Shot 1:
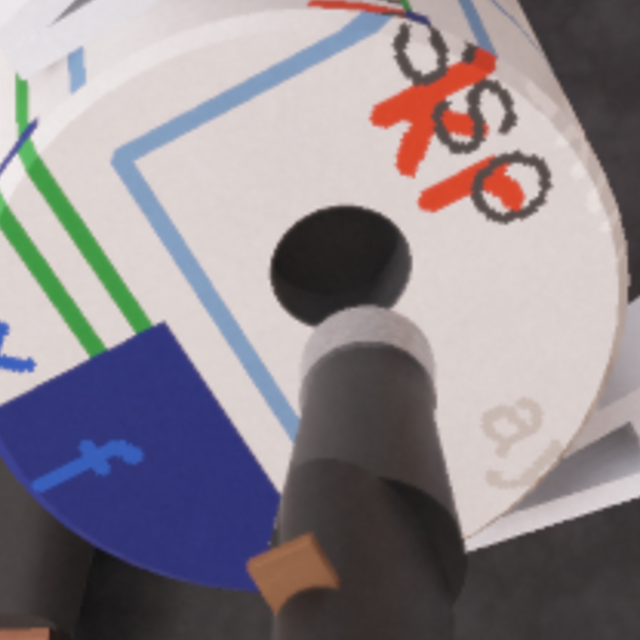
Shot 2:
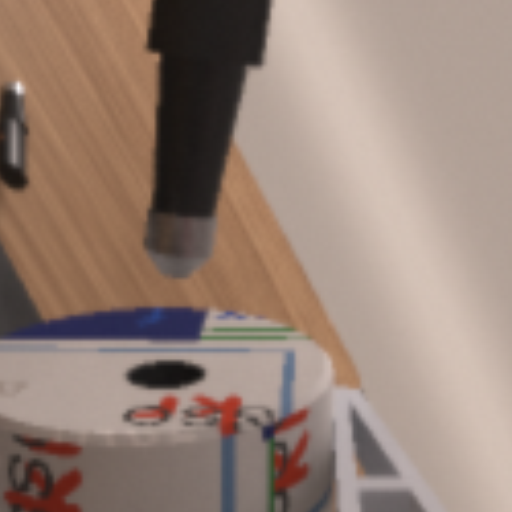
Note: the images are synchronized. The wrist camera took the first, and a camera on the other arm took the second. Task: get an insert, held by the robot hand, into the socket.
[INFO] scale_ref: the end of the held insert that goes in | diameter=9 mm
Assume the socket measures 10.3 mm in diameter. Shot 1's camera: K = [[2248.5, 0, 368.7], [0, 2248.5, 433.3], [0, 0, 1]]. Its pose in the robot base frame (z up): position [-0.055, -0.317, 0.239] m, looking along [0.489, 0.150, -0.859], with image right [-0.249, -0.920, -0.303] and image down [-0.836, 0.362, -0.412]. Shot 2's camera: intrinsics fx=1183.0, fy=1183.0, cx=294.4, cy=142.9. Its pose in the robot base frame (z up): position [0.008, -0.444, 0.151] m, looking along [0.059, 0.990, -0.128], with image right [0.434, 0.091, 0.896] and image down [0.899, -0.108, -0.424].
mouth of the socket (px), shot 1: (341, 269)
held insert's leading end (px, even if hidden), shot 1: (367, 345)
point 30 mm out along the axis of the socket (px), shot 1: (403, 501)
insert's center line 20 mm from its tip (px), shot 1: (367, 493)
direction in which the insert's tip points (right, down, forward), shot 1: [0.00, -0.48, 0.88]
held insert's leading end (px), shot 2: (174, 274)
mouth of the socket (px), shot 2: (165, 374)
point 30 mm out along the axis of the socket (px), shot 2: (162, 149)
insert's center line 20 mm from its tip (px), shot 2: (195, 121)
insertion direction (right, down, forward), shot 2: [0.00, 0.99, 0.17]
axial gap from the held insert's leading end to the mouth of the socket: 13.7 mm
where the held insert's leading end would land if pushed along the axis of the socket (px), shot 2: (176, 376)
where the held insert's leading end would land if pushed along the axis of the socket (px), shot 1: (341, 249)

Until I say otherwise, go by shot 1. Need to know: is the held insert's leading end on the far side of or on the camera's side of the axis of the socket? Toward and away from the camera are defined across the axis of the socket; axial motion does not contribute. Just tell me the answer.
camera's side

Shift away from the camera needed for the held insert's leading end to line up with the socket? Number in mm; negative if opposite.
1.6

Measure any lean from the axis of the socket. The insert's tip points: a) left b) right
b

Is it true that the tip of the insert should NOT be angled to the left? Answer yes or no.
no

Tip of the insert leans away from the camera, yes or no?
Yes

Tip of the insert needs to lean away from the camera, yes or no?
No

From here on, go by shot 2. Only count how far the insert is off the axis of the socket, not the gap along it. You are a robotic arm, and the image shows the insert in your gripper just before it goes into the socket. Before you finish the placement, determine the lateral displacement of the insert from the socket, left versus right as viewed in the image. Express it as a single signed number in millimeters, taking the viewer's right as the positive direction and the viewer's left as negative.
+1.3 mm
